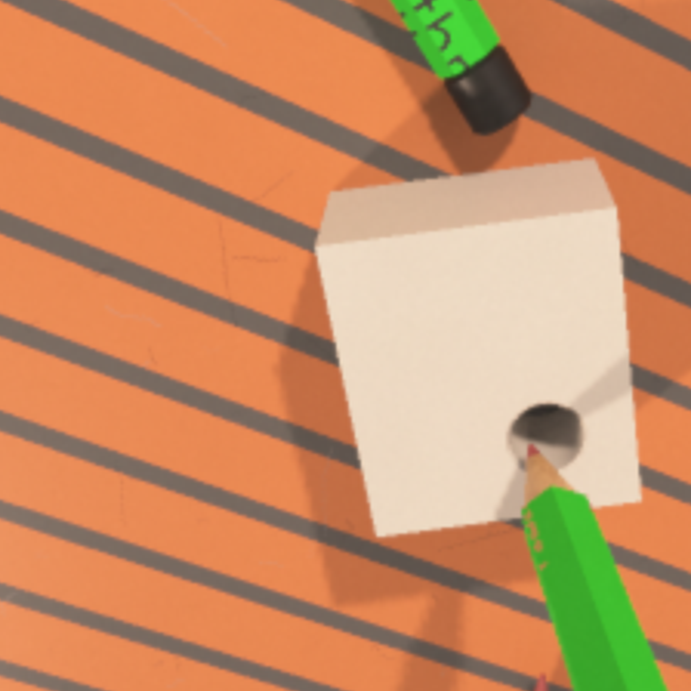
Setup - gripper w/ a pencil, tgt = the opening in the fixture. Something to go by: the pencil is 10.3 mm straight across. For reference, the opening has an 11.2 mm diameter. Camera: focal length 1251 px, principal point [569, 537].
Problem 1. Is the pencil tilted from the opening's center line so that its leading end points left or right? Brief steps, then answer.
Leading end at [530, 447]
50 mm back along its center line: [602, 645]
If it were straight, that would be at [559, 642]
The difference has a component of 42.1 px right
At about 8.83 px/mm, that's 42.1 / 8.83 = 4.8 mm
Its back end leans asin(4.8 / 50) = 6° that way, so its leading end points left
Answer: left
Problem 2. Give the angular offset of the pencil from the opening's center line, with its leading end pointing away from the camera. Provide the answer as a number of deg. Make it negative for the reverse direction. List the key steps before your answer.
If it were straight, the pencil would be seen about 26° from end-on
It's seen about 29° from end-on
Its back end leans 29 - 26 = 3° away from the camera, so its leading end points towards the camera
Answer: -3
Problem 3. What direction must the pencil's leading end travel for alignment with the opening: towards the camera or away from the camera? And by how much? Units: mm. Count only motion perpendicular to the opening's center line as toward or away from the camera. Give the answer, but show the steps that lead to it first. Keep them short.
Leading end at [530, 447], opening at [547, 439]
Gap along the axis ≈ 1.2 mm
Pushed straight in, it lands at [530, 443]
Its miss has a component of 1.2 px away from the camera
Scale that way ≈ 6.09 px/mm
Offset = 1.2 / 6.09 = 0.2 mm
Answer: towards, 0.2 mm
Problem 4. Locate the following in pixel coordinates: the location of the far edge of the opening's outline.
[552, 472]
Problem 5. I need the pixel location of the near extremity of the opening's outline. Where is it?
[541, 405]
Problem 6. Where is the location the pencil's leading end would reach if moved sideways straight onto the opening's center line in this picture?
[547, 443]
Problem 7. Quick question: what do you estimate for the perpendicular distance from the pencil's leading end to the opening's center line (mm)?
2.6 mm
